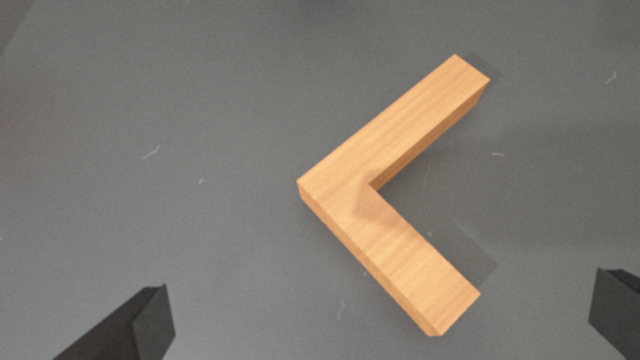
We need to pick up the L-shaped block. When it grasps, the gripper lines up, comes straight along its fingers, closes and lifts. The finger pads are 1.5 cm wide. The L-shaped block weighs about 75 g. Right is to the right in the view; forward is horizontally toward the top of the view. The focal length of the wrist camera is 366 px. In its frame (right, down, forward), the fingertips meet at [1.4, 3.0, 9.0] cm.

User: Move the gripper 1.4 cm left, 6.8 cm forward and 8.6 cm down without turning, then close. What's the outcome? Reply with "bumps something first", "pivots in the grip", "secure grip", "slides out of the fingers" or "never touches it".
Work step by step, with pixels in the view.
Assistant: Open fingertips: [232, 190] and [424, 181]
Their height above the table: 1.6 cm
Way in: clear.
The fingers overlap it by 1.8 cm from their tips.
Width at the pads: 4.7 cm
Once gripped, the pads press on it about 25° from head-on.
Weight: about 75 g
Center of mass: [395, 179]
The pads can hold that.
Answer: secure grip

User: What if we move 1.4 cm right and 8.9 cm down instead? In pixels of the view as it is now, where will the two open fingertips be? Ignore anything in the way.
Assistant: [278, 324] and [500, 317]

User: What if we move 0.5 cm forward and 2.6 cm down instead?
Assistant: [208, 300] and [535, 288]

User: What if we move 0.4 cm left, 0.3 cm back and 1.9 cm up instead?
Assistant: [106, 320] and [637, 302]

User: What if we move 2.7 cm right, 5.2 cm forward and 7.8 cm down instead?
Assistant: [306, 211] and [515, 202]
